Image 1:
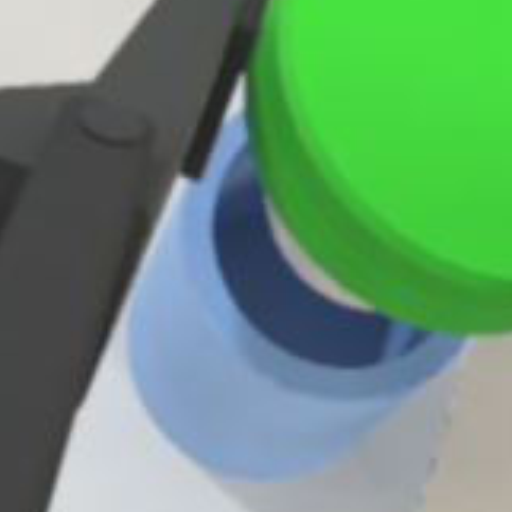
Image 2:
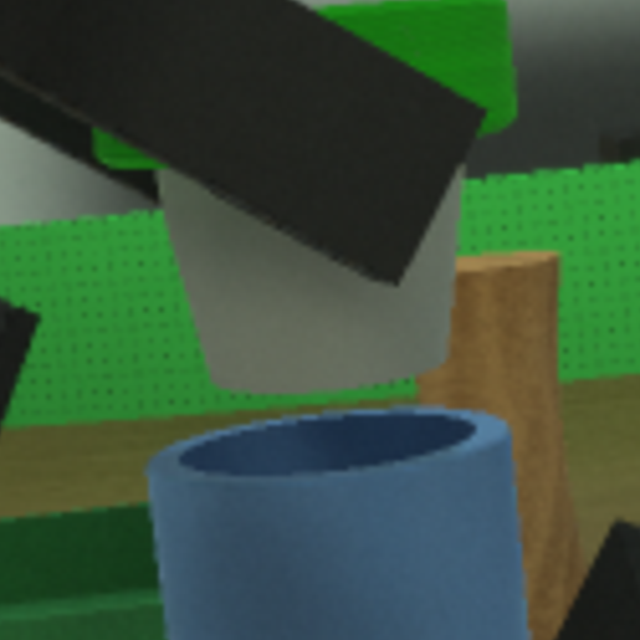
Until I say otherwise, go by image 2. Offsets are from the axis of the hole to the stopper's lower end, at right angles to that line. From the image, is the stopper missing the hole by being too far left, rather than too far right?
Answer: No
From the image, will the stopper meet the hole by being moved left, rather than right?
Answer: Yes
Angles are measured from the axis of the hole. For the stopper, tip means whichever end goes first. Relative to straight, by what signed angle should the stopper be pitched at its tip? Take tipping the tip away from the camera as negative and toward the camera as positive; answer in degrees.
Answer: +3°
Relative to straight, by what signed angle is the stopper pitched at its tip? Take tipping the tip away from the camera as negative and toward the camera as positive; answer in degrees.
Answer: -3°
